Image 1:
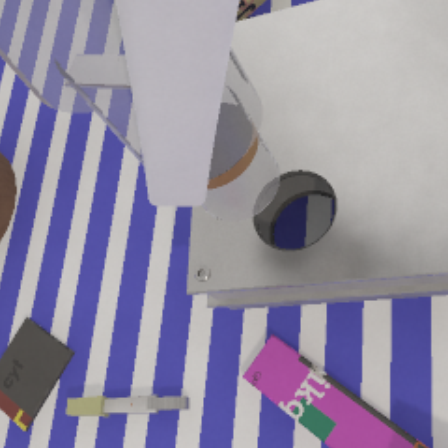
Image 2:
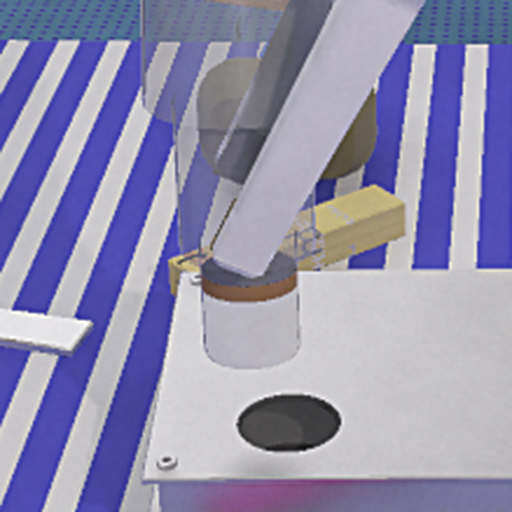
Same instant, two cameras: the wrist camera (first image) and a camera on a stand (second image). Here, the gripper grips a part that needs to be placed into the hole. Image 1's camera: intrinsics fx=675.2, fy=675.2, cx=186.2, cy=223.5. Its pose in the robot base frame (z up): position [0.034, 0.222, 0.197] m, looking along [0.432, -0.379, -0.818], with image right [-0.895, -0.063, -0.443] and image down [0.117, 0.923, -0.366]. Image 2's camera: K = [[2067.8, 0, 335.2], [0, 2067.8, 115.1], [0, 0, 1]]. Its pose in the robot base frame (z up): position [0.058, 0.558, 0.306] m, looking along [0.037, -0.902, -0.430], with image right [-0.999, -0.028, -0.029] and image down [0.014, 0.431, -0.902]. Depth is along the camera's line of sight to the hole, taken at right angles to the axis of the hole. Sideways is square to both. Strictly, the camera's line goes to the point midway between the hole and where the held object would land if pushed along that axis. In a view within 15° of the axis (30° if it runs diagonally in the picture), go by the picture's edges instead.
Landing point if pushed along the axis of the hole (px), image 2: x=256, y=424
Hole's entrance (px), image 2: x=288, y=422

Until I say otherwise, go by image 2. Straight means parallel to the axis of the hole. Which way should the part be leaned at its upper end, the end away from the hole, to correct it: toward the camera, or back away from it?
Toward the camera

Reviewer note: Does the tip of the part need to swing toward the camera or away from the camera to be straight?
The tip needs to swing 7° away from the camera.
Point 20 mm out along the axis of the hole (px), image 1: x=269, y=180
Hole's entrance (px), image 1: x=293, y=209
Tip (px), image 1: x=240, y=185
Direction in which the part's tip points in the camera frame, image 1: [0.43, 0.47, 0.77]
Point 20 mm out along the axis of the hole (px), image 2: x=285, y=351

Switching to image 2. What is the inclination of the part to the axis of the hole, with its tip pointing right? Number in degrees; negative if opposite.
0
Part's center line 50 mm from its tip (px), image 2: x=243, y=149
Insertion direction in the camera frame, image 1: [0.44, 0.37, 0.82]
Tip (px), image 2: x=252, y=349
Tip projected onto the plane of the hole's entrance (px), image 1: x=268, y=215
